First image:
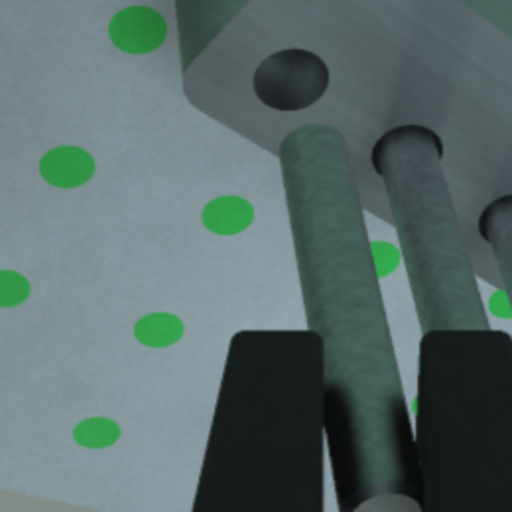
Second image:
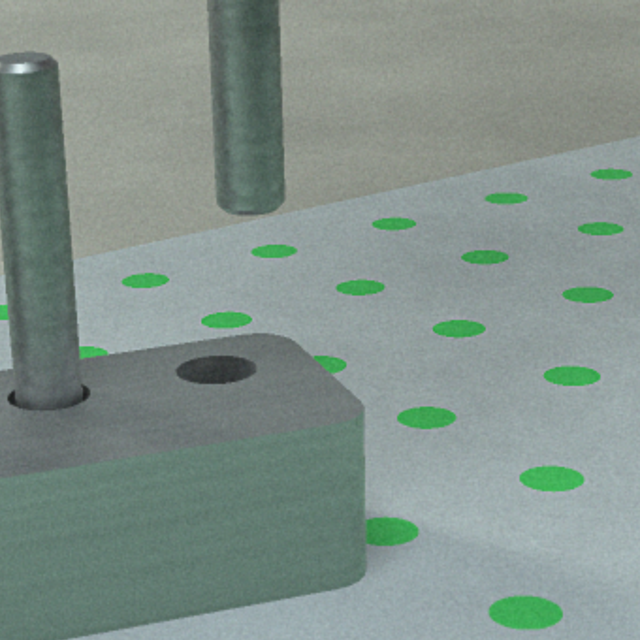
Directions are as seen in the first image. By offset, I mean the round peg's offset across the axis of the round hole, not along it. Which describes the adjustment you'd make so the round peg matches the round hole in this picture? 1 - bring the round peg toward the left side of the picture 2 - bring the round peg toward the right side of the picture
1

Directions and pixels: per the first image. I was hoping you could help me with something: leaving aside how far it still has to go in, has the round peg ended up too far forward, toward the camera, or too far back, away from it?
forward
